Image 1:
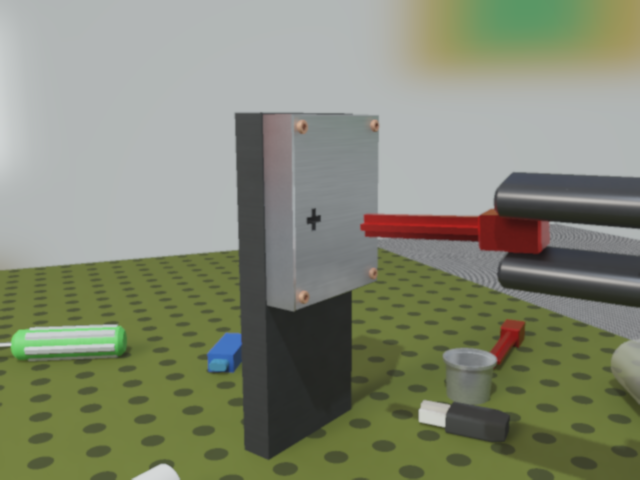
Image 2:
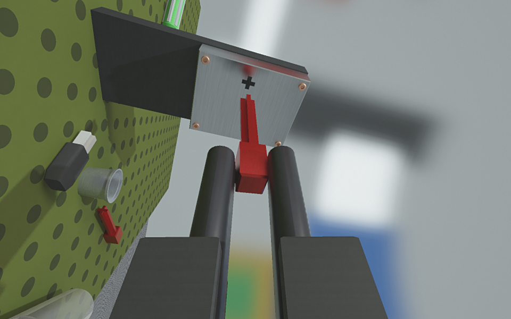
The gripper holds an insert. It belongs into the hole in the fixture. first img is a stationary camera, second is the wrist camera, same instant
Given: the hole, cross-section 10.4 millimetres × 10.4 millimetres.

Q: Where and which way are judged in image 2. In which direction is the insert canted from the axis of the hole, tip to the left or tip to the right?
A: Left
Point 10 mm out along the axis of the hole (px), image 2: (248, 87)
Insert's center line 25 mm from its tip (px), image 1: (418, 226)
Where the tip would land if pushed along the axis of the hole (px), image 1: (317, 219)
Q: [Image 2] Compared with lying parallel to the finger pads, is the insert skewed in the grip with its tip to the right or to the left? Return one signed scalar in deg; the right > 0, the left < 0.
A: -3
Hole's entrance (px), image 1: (313, 219)
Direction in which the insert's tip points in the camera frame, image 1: [-0.84, -0.04, 0.54]
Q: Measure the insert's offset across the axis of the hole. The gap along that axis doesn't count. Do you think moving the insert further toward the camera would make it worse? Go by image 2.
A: No
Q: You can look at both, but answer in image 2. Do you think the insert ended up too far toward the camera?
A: No
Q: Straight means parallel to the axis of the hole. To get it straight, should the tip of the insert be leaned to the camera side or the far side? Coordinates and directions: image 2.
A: Lean it 6° to the far side.
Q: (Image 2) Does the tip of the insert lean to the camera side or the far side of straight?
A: It leans to the camera side, by 6°.
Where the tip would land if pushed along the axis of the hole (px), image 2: (247, 85)
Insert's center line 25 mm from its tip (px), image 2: (248, 121)
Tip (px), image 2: (247, 100)
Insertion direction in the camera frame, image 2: [-0.03, -0.63, 0.77]
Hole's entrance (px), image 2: (248, 82)
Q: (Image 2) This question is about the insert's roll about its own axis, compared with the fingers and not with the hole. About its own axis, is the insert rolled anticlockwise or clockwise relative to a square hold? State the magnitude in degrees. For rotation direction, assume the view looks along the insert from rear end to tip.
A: Clockwise, 12°
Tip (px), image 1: (365, 225)
